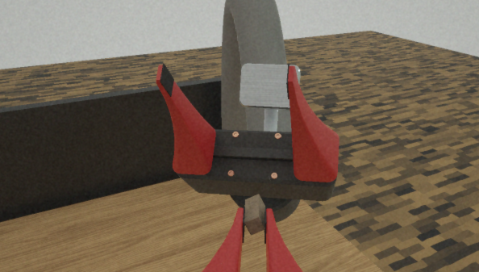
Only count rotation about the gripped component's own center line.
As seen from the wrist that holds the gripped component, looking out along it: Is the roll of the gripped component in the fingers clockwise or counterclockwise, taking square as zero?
Counterclockwise

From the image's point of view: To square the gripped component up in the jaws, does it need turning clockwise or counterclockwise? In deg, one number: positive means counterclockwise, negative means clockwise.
-27
